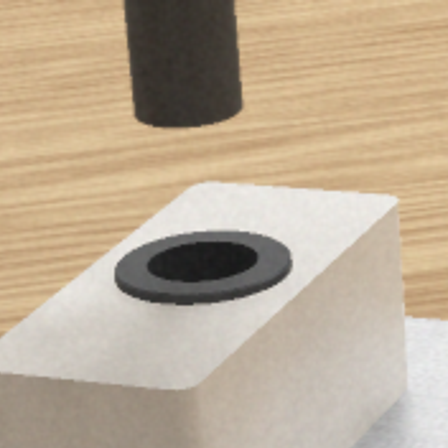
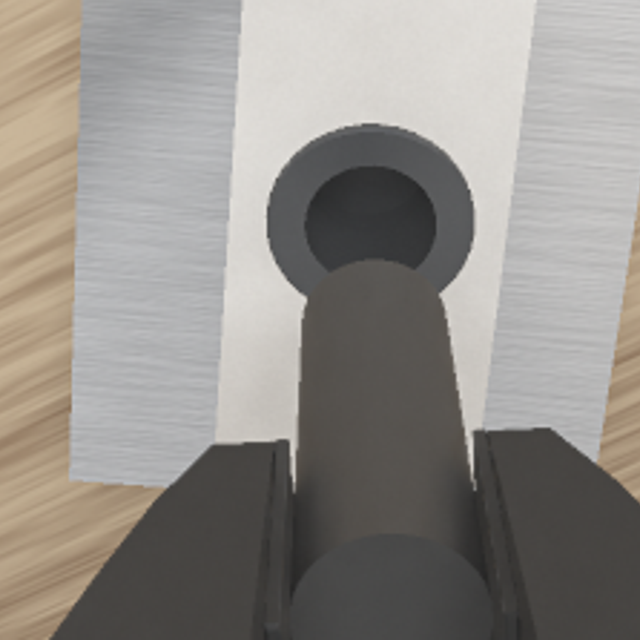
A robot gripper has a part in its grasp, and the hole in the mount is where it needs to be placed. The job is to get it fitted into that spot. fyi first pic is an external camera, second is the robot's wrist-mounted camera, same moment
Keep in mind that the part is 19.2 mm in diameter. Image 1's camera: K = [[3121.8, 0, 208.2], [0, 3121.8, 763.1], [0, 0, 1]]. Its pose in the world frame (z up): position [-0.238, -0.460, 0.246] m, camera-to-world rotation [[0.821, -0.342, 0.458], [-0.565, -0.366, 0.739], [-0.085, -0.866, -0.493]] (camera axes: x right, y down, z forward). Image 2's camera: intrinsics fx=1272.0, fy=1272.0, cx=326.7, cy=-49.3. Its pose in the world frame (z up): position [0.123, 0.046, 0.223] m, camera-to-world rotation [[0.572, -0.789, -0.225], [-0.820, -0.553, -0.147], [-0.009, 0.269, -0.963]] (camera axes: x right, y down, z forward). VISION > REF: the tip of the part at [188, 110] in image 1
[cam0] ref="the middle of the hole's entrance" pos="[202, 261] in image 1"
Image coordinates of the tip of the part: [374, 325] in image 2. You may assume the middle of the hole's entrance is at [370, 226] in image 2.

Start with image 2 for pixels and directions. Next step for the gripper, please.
It's lined up and straight, so guide it straight in.
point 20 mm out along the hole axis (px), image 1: [193, 154]
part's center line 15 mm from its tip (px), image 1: [181, 26]
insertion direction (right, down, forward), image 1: [0.09, 0.87, 0.49]
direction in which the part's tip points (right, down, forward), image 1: [0.08, 0.87, 0.49]
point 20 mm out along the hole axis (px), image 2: [374, 295]
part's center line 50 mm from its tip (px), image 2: [391, 618]
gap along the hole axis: 27.9 mm
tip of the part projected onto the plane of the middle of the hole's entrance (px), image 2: [369, 224]
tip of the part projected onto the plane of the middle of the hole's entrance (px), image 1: [202, 260]
